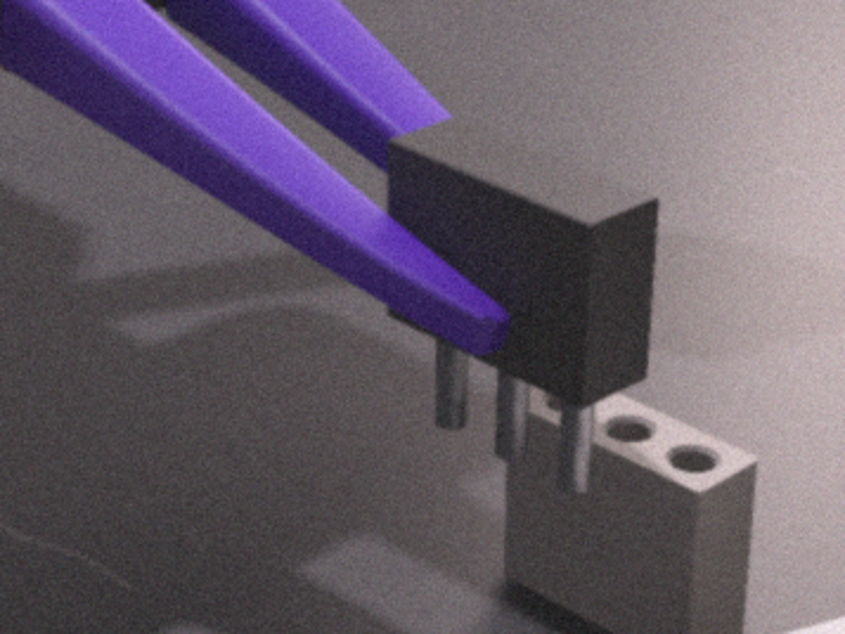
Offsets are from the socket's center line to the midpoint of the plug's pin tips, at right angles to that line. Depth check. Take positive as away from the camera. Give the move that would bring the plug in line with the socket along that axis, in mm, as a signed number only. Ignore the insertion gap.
+9

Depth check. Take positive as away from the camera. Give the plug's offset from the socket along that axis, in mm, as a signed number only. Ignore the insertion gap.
-9

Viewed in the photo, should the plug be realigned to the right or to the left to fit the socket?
Right

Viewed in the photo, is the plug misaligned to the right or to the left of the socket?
Left

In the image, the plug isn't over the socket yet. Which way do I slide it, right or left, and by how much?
Right, 17 mm
